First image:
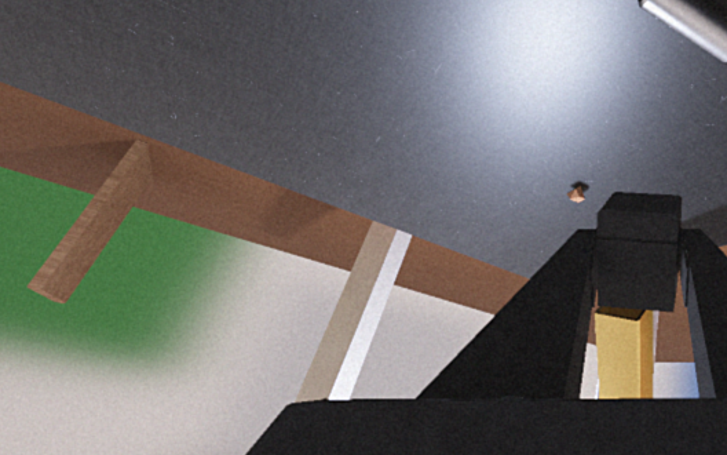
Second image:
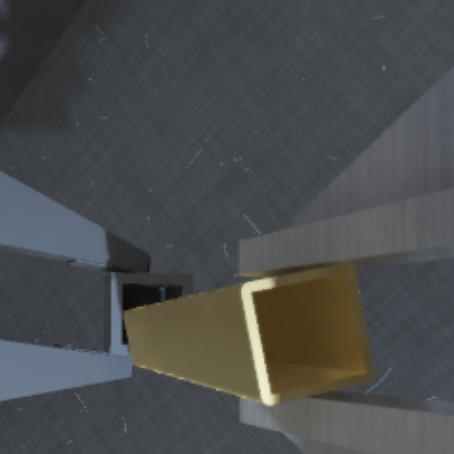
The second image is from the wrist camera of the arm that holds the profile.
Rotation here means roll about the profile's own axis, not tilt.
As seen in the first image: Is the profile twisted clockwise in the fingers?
yes

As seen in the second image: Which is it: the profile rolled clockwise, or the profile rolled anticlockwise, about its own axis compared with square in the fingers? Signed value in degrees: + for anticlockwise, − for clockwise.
11

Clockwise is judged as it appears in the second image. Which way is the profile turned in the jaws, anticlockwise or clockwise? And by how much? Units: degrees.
11° anticlockwise

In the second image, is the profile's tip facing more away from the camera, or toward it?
away
